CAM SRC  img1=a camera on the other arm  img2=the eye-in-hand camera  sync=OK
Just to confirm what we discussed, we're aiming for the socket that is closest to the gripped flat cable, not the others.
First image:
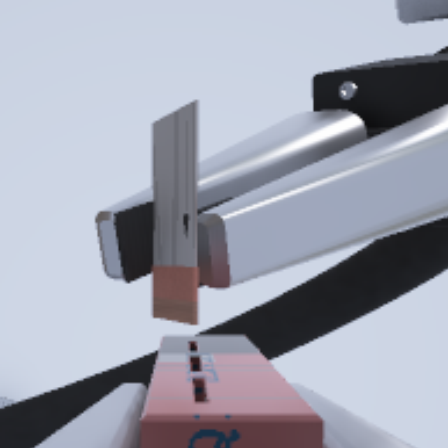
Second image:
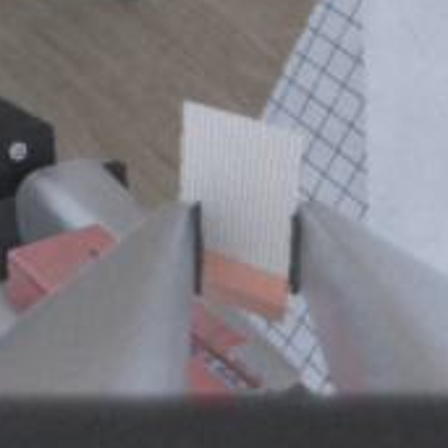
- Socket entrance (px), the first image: [195, 362]
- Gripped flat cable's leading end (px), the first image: [173, 320]
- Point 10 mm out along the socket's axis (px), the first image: [195, 309]
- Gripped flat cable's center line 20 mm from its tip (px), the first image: [173, 210]
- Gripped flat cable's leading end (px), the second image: [228, 302]
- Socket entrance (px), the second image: [216, 352]
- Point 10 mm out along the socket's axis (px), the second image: [219, 308]
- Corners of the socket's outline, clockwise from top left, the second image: [174, 322], [182, 319], [262, 385], [254, 389]
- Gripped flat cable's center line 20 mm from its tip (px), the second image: [235, 208]
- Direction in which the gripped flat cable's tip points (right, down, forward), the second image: [-0.06, 0.89, 0.45]
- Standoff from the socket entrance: 8 mm
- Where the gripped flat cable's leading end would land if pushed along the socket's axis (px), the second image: [225, 338]
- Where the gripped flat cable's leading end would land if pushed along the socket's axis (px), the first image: [173, 364]
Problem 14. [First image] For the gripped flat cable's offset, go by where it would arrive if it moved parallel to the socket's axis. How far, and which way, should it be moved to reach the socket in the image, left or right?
4 mm right
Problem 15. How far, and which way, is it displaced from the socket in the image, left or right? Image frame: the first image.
4 mm left
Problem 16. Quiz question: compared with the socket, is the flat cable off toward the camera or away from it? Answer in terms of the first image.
Toward it
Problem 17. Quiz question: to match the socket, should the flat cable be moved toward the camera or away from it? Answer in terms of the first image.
Away from it
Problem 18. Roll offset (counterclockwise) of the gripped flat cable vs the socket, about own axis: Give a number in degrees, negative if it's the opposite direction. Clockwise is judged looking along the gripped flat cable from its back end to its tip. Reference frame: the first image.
20
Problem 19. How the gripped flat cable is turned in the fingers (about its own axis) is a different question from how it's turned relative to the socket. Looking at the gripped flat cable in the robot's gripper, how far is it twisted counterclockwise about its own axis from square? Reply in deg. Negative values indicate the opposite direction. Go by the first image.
-31
